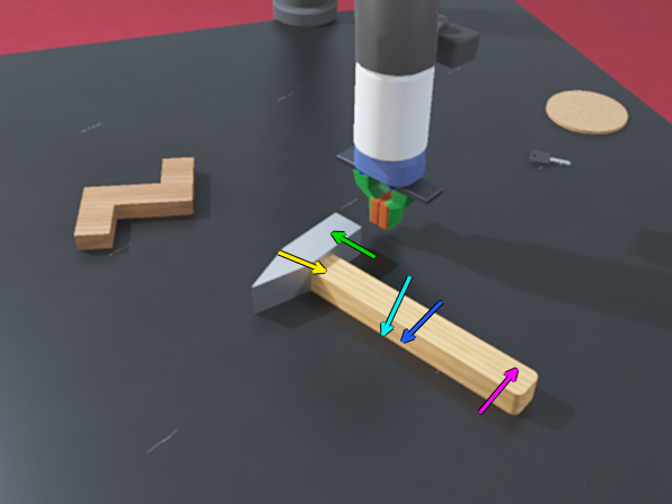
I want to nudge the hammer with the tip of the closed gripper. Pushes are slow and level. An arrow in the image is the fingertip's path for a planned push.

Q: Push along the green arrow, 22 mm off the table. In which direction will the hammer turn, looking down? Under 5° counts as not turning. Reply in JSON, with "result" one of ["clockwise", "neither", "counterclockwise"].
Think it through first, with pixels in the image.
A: The push goes from (373, 256) to (333, 233).
In the image, it goes mostly left.
The center of mass is at (322, 265). Projected to the push's height, it's at (322, 258).
The push's line passes above the center of mass.
Pushing left, above the center of mass, turns it counterclockwise.
Answer: {"result": "counterclockwise"}
